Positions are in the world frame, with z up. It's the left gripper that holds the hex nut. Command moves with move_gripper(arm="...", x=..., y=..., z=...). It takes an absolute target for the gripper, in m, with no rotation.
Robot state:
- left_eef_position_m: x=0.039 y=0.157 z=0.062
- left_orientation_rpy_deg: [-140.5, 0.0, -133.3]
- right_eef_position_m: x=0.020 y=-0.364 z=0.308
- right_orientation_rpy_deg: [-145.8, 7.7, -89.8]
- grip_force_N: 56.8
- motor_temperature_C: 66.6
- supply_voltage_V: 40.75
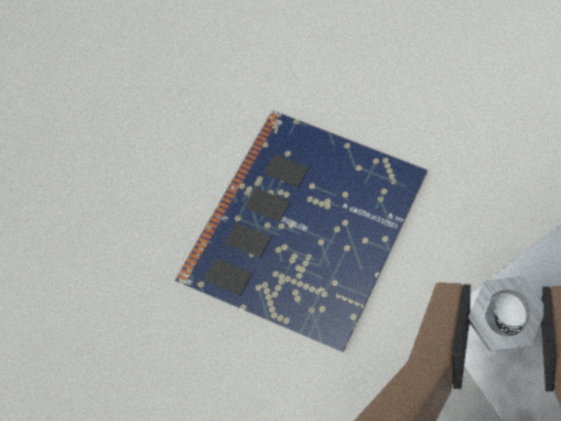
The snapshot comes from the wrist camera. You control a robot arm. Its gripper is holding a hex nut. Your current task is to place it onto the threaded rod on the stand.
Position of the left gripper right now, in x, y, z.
x=0.039 y=0.157 z=0.062
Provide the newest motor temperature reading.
66.6 C
